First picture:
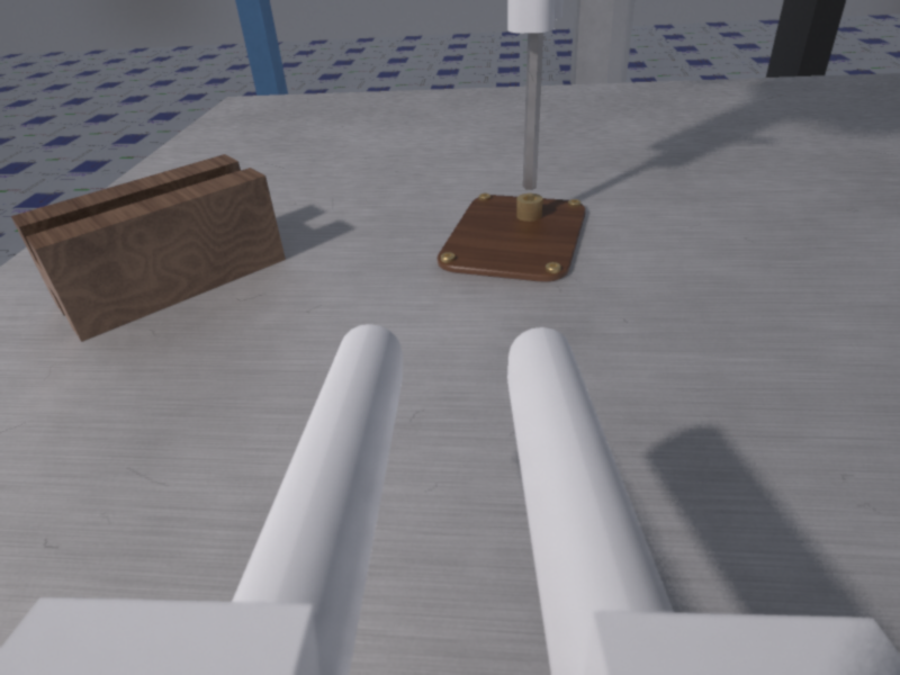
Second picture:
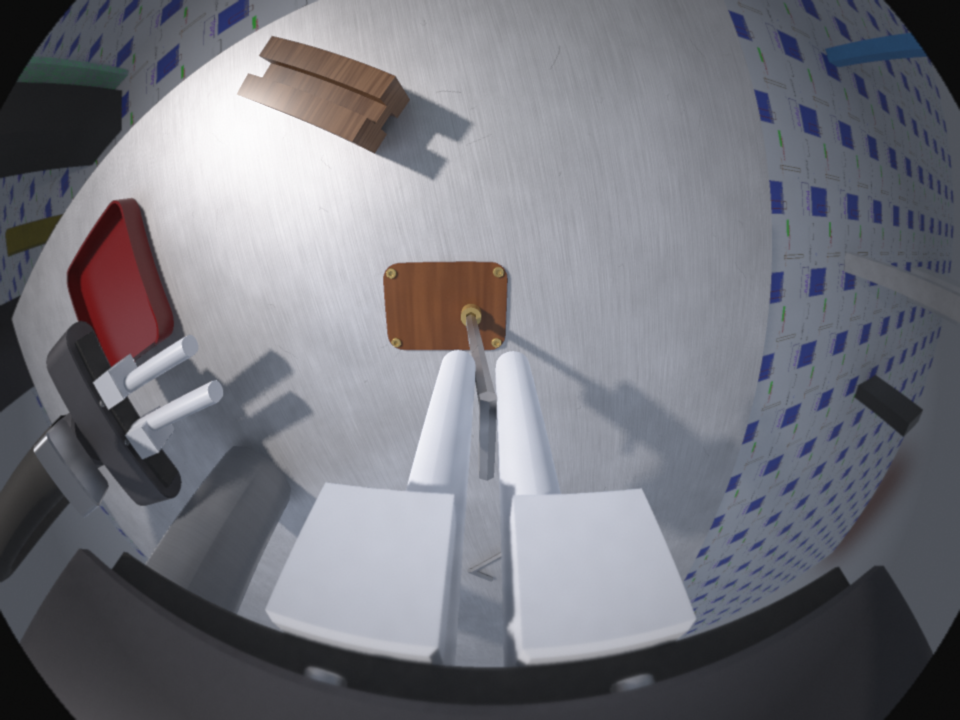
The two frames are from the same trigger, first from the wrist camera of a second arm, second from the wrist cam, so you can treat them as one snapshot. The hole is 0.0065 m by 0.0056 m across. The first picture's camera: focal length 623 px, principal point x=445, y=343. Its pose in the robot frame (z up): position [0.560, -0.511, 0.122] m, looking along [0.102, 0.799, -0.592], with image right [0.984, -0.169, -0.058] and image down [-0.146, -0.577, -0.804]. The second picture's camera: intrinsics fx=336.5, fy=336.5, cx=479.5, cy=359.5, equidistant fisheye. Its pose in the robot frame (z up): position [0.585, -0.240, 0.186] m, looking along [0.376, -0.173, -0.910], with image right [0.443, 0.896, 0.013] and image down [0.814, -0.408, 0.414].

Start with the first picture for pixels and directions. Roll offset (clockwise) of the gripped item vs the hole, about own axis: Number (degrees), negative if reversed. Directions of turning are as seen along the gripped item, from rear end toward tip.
0
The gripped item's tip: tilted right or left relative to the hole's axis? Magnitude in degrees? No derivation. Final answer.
left, 1°
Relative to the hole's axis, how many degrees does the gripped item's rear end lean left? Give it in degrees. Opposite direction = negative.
-1
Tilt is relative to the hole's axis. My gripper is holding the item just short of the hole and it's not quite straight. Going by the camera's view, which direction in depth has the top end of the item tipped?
Away from the camera
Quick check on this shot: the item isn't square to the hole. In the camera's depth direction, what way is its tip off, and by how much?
Toward the camera, 4°
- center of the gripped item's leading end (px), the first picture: x=529, y=188
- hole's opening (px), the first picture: x=529, y=198
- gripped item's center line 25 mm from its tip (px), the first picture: x=531, y=127
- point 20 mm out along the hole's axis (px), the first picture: x=530, y=152
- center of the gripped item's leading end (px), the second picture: x=470, y=319
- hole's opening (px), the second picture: x=471, y=317
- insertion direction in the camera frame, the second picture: [-0.01, -0.41, 0.91]
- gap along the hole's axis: 5 mm
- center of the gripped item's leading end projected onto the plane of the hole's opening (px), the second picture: x=470, y=317
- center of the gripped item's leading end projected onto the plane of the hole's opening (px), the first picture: x=529, y=198
